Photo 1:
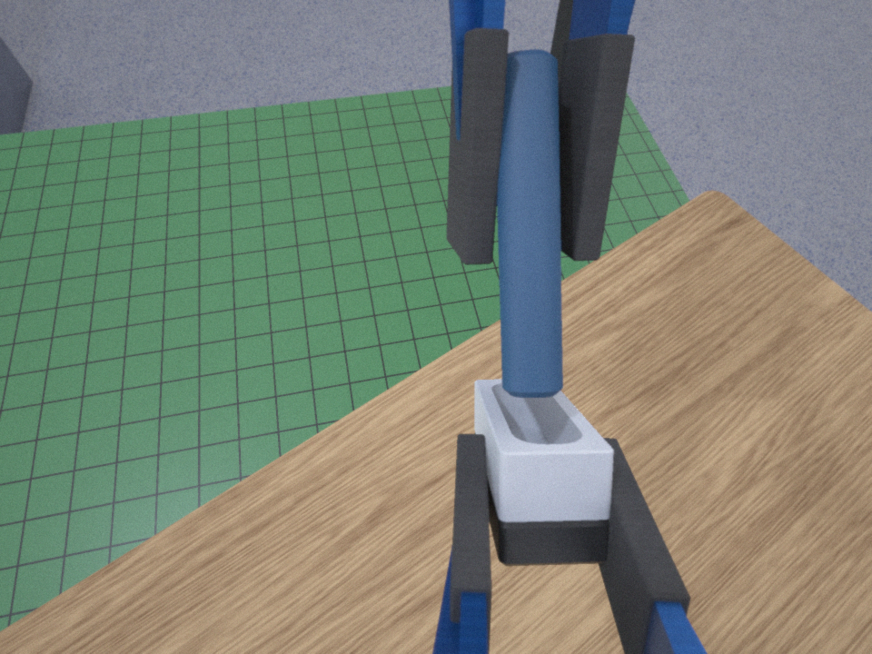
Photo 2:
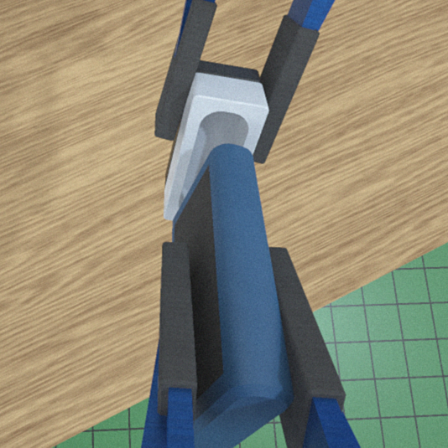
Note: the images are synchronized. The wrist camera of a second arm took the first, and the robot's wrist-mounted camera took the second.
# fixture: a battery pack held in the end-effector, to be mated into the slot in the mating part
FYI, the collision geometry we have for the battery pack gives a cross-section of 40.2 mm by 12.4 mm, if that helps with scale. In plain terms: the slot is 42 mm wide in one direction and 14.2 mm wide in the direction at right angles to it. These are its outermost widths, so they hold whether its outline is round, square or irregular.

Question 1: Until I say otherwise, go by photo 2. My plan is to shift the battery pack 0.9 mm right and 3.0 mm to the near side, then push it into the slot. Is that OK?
No. Tilt the battery pack's tail end 5 deg to the near side, pivoting on its tip. Roll it 9 deg counterclockwise, as seen from its tail end. Then make that move, and push it straight in.
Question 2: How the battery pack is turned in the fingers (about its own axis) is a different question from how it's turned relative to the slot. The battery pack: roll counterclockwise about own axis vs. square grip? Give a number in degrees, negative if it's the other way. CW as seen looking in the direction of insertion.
-17
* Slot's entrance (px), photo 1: x=531, y=408
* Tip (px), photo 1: x=528, y=379
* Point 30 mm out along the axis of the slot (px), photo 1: x=533, y=277
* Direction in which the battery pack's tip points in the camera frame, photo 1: [0.04, 0.99, 0.09]
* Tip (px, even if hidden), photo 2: x=209, y=189
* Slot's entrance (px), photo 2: x=211, y=169
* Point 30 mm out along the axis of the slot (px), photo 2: x=216, y=242
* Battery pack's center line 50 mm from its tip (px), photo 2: x=220, y=351
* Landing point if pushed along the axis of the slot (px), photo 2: x=208, y=176
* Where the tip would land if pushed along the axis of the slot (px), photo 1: x=528, y=403
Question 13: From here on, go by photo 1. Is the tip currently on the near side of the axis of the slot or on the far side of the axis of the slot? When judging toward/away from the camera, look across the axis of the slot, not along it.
Far side
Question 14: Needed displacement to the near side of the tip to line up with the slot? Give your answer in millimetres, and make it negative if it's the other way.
3.0
